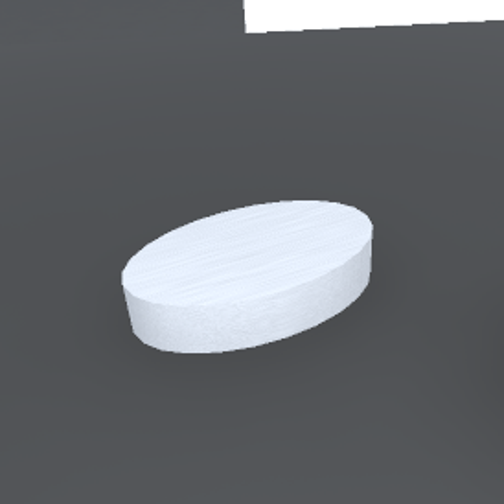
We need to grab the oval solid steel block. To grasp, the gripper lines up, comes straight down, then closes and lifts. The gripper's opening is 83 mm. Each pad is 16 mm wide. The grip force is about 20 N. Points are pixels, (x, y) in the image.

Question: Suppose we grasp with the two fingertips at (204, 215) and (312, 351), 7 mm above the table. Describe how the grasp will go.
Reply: It's held firmly, and lifts cleanly.
